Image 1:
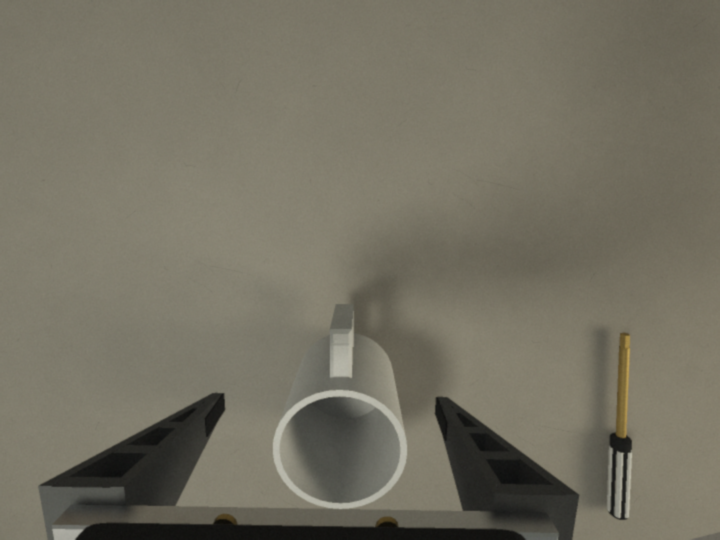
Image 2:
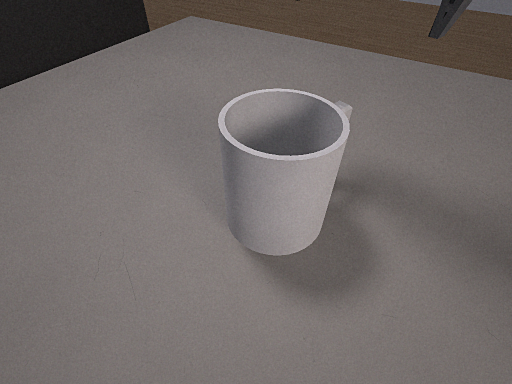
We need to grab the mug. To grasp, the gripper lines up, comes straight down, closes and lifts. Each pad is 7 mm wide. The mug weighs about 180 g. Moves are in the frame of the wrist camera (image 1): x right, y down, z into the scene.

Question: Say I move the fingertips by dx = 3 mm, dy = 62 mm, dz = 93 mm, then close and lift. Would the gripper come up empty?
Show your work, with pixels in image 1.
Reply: Open fingertips: (285, 442) and (409, 444)
Their height above the table: 42 mm
Way in: clear.
The fingers overlap it by 38 mm from their tips.
Width at the pads: 62 mm
Once gripped, the pads press on it about 20° from head-on.
Weight: about 180 g
Center of mass: (343, 394), 31 mm horizontally from the middle of where it's gripped
The pads can hold that.
Answer: No.

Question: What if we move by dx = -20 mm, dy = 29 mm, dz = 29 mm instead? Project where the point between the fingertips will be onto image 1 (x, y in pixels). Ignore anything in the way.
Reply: (292, 442)

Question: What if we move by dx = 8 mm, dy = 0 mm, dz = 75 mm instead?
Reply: (353, 355)
